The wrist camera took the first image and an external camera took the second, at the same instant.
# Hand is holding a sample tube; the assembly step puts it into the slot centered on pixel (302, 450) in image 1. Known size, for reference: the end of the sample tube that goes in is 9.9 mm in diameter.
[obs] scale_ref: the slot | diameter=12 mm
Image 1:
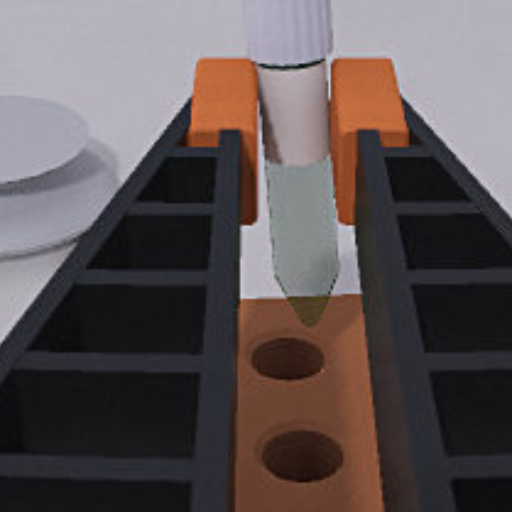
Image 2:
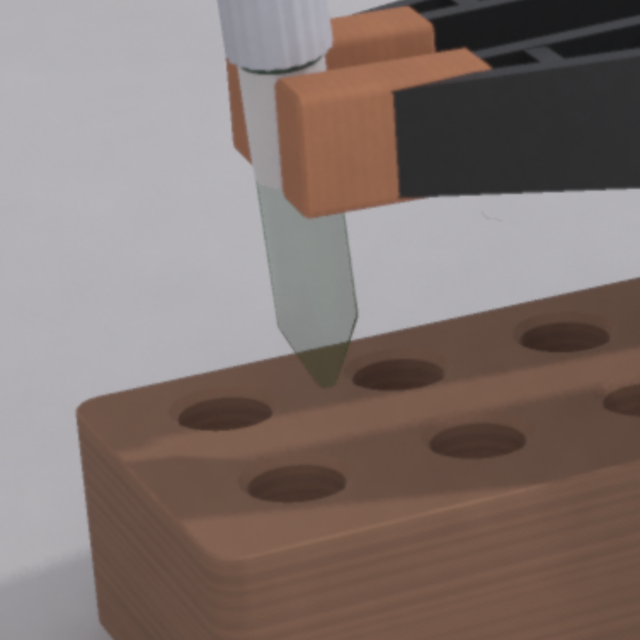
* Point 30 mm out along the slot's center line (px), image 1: (306, 279)
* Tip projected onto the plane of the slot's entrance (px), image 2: (332, 458)
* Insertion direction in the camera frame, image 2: [0.05, 0.90, 0.44]
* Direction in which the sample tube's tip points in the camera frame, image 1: [0.08, 0.95, 0.29]
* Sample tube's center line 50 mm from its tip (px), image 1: (287, 9)
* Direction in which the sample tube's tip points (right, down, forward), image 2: [0.10, 0.84, 0.53]
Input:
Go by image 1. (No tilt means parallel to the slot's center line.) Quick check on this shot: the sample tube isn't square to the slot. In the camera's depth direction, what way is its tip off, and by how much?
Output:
Toward the camera, 5°
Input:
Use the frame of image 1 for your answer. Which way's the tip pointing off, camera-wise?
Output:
Toward the camera.
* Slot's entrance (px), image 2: (477, 434)
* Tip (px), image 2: (326, 382)
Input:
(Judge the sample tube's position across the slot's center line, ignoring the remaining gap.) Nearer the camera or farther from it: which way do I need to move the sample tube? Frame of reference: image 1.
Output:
Nearer the camera.
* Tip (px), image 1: (310, 322)
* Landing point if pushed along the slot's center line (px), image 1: (309, 375)
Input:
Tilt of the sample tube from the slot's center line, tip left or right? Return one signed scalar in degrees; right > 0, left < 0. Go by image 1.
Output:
5
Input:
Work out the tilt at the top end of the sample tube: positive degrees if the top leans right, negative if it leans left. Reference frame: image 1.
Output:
-5°
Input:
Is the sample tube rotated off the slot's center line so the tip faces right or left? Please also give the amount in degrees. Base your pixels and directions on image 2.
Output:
Right, 3°
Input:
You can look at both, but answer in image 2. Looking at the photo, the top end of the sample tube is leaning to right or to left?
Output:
left
